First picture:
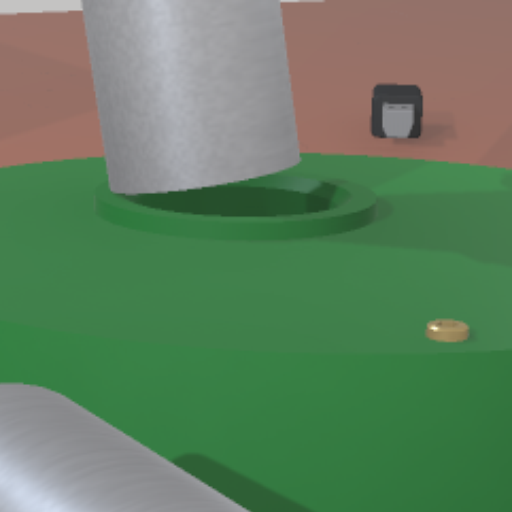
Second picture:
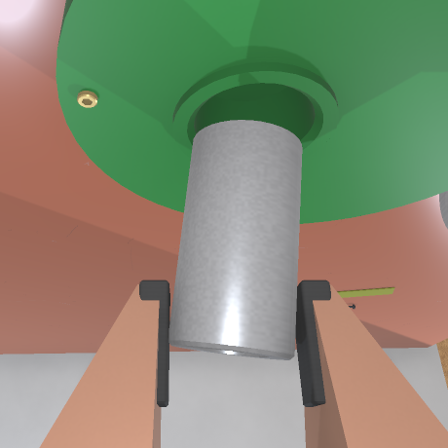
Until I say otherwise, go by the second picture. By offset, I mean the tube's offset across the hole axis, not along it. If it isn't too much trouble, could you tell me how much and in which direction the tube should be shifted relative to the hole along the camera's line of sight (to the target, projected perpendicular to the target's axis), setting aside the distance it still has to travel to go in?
4.3 mm toward the camera
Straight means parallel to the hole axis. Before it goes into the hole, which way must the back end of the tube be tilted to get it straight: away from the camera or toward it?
The back end must be tilted 7° toward the camera.
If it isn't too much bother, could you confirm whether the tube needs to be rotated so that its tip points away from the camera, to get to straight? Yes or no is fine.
Yes
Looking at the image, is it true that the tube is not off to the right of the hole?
Yes
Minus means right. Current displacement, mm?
2.5 mm
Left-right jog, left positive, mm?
-2.5 mm
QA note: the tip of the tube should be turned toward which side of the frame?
Left
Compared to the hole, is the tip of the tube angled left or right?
Right.
